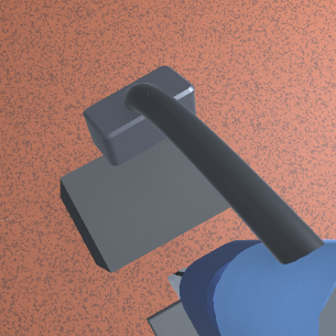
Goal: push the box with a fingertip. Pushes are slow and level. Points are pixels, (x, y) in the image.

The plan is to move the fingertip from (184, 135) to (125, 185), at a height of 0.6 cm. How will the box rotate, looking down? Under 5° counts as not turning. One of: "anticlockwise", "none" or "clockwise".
anticlockwise
